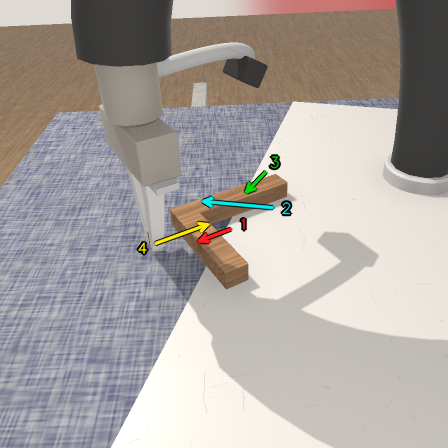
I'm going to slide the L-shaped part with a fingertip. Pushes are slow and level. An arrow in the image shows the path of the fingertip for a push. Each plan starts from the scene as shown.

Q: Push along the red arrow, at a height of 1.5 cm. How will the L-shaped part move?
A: It slides, and turns clockwise by about 5° (seen from above).

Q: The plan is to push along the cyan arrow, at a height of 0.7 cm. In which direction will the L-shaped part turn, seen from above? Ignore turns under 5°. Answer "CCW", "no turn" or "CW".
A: CCW
